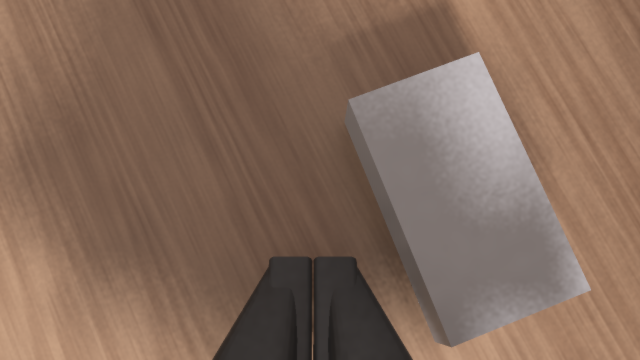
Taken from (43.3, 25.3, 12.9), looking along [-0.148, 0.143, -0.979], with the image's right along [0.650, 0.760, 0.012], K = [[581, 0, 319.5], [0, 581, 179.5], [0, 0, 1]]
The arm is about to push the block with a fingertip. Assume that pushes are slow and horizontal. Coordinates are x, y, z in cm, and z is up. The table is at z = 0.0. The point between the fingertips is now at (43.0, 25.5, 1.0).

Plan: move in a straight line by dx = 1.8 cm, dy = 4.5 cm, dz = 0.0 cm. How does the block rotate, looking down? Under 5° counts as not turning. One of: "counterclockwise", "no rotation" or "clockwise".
counterclockwise

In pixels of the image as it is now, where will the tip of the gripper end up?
(530, 203)

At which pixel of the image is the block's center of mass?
(456, 198)

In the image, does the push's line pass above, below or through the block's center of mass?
Below it
